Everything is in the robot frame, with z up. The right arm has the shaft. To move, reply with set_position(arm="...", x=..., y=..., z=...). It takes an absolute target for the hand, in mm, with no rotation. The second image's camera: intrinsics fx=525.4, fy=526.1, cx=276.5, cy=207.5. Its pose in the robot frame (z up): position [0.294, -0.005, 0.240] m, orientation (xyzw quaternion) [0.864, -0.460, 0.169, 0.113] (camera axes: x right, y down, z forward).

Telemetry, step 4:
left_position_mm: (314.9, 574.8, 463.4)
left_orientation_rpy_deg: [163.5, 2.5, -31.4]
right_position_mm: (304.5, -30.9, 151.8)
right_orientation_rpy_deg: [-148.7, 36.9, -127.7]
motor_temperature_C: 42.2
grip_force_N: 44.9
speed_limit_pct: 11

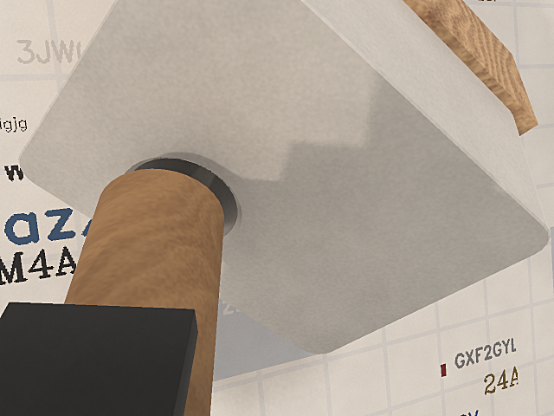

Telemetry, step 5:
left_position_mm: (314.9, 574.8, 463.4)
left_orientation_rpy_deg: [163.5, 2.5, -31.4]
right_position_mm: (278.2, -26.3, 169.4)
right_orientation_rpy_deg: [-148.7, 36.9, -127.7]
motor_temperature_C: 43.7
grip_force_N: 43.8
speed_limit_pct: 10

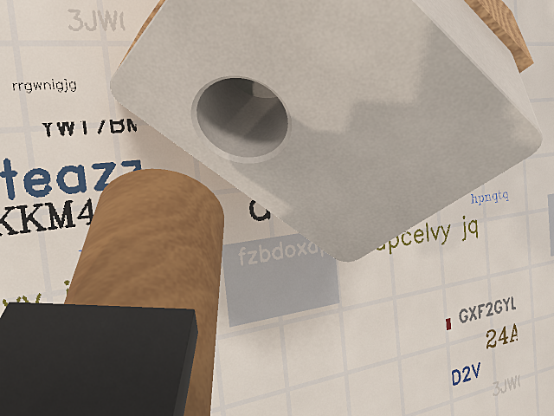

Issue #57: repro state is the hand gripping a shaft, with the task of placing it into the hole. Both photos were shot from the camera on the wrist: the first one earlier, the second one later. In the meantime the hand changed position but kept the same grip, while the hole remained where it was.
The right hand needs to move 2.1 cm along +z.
set_position(arm="right", x=278.2, y=-26.3, z=190.4)
